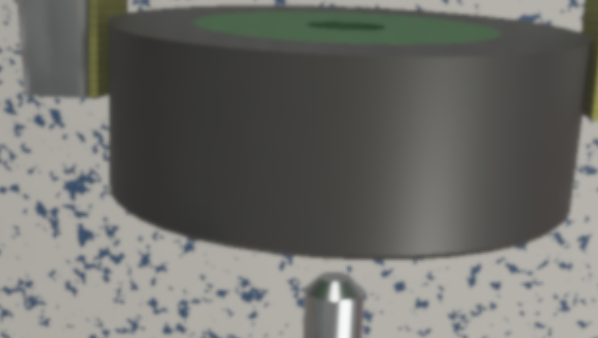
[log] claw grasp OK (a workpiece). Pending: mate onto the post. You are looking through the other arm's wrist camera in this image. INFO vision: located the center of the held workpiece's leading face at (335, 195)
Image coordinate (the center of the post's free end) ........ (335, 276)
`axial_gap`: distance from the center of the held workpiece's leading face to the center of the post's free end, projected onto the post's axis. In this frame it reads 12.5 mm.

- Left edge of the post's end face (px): (319, 276)
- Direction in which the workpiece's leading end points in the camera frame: [-0.03, 0.94, 0.34]
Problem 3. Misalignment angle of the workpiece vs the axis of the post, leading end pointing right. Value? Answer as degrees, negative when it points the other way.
-0.6
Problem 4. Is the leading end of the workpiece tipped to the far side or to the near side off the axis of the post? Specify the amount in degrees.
1.9° to the near side
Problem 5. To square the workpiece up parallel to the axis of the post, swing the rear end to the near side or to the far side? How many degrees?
1.9° to the near side
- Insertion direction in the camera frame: [-0.01, 0.93, 0.37]
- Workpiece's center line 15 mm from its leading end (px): (343, 70)
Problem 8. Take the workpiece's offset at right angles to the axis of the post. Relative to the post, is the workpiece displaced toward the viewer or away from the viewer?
Toward the viewer
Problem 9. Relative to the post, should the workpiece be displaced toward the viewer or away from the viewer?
Away from the viewer
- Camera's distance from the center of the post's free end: 14.7 cm
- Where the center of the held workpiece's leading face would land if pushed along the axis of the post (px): (331, 291)
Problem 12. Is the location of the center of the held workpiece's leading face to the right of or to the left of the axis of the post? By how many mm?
0.4 mm left
